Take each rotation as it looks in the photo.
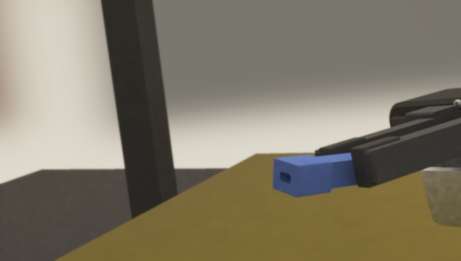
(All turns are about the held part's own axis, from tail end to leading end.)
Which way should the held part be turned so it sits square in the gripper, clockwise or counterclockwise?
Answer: Counterclockwise

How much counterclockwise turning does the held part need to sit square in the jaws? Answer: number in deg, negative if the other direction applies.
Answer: 10

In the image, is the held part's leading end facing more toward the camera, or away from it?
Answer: Toward
